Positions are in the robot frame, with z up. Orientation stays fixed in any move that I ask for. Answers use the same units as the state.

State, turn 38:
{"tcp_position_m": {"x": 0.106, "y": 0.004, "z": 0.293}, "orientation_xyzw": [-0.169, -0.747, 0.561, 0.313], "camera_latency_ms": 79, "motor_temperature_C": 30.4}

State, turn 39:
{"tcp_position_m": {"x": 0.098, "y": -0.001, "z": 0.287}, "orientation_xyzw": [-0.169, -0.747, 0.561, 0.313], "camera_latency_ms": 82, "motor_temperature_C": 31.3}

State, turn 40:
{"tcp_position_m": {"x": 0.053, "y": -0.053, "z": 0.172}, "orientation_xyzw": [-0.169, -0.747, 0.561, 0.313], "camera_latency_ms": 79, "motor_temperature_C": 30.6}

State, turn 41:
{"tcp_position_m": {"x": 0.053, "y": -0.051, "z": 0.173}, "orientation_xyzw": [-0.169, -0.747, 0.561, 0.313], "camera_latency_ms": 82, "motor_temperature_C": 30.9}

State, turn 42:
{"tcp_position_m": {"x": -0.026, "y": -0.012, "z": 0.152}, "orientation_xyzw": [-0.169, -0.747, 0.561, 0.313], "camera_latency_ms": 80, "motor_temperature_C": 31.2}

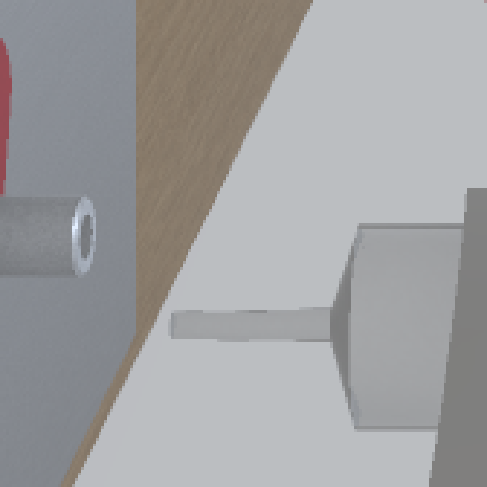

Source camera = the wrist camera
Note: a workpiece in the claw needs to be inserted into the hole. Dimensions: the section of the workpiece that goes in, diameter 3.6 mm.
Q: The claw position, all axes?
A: {"x": -0.026, "y": -0.012, "z": 0.152}
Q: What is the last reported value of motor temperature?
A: 31.2 C
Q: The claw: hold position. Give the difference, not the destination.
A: {"x": 0.000, "y": 0.000, "z": 0.000}
